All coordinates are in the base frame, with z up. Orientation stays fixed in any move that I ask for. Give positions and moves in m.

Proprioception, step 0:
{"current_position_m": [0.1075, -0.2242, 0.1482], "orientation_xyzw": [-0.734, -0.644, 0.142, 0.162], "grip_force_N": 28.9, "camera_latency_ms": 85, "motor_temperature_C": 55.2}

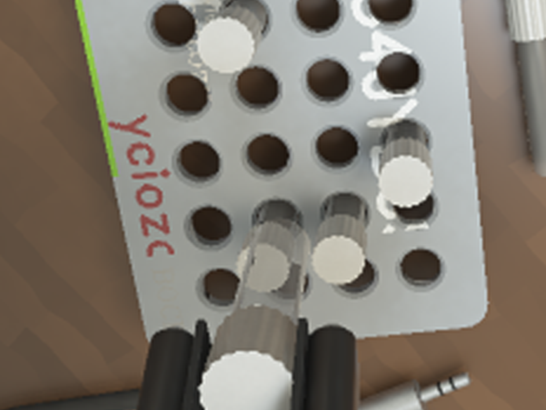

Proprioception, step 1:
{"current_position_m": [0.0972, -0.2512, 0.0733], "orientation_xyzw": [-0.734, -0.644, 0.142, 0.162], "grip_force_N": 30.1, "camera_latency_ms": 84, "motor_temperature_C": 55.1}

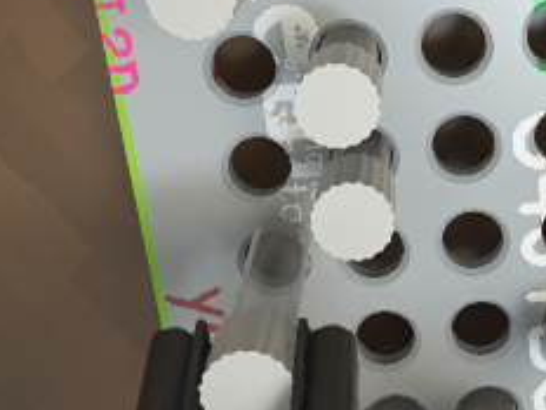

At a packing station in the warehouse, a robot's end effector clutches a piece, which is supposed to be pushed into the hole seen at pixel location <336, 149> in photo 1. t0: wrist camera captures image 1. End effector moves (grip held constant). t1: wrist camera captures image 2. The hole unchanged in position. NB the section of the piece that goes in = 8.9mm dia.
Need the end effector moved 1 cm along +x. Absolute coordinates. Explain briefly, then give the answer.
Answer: Now at [0.0972, -0.2512, 0.0733]
Move by [0.0100, 0.0000, 0.0000]
x: 0.0972 + 0.0100 = 0.1072
y: -0.2512 + 0.0000 = -0.2512
z: 0.0733 + 0.0000 = 0.0733
Answer: [0.1072, -0.2512, 0.0733]

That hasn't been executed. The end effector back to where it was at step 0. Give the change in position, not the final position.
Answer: [0.0103, 0.0270, 0.0749]
